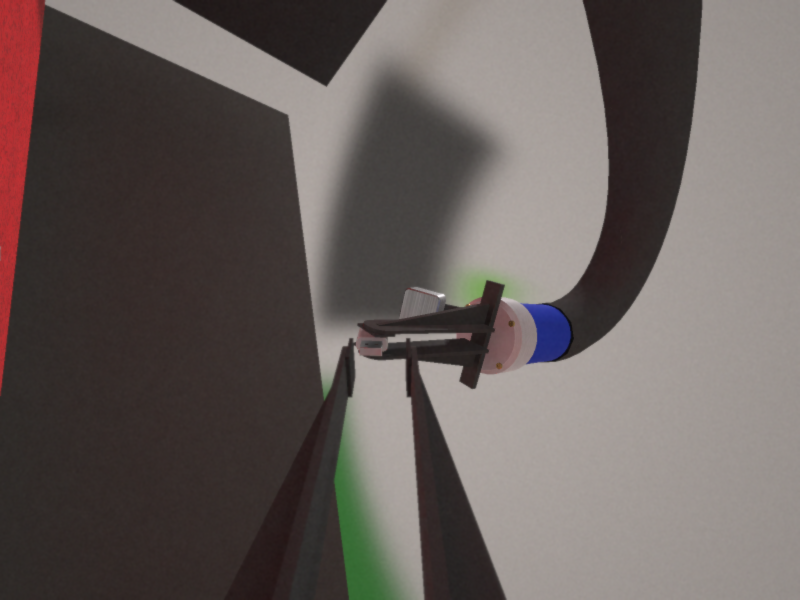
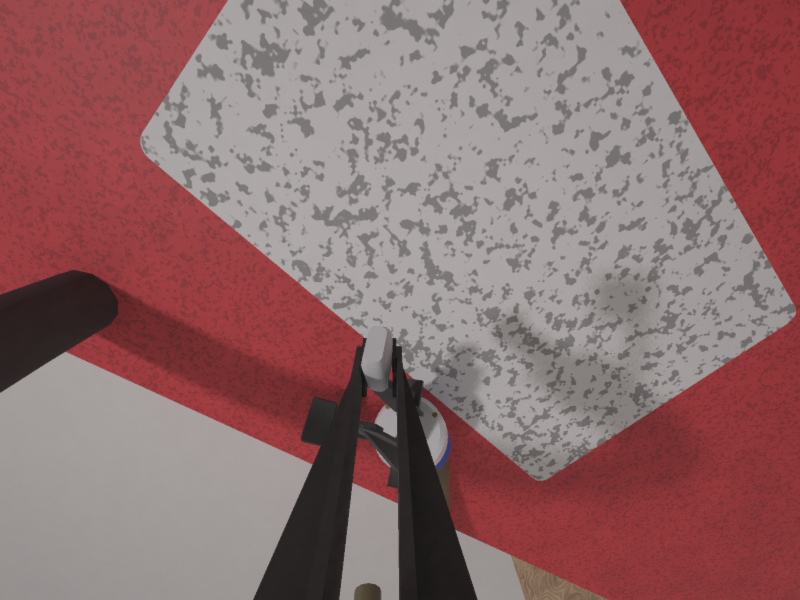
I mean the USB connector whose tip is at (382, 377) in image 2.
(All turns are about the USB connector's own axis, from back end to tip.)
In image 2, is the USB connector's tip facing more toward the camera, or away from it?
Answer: Away
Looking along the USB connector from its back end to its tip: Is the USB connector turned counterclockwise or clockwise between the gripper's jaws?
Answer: Clockwise
